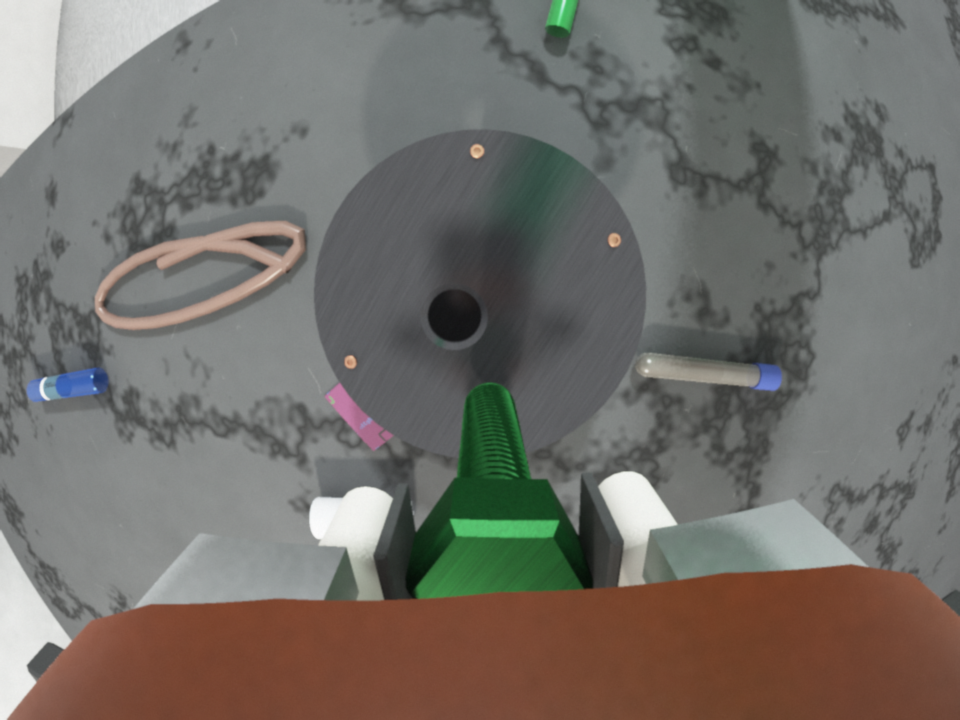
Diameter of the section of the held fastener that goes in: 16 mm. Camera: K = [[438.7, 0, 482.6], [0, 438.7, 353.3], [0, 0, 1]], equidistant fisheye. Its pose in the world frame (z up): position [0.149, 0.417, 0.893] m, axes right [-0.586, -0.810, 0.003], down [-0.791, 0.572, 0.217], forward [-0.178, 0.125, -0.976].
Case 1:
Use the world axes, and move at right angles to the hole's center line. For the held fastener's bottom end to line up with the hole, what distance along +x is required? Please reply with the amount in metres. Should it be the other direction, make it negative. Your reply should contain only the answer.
0.028

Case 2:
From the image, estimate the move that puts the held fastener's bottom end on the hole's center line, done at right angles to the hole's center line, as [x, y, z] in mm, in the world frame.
[28.4, -6.6, 0.0]

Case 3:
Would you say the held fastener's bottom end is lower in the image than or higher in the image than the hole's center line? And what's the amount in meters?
0.027 m lower

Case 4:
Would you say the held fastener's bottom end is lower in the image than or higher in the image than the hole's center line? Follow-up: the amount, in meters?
0.027 m lower

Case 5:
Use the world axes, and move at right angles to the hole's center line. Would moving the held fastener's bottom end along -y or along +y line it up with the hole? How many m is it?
0.007 m -y
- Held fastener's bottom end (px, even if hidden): [489, 405]
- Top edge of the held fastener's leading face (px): [489, 383]
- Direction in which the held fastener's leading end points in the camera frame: [0.00, -0.22, 0.98]
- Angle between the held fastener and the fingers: 0.2 deg
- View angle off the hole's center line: 8.5 deg

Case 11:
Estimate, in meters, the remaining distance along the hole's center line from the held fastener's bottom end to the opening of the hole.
Unclear when looking along the axis: about 0.004 to 0.018 m. A look from the side would help.
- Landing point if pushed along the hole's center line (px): [489, 398]
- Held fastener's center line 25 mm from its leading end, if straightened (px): [491, 437]
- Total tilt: 0.1 deg
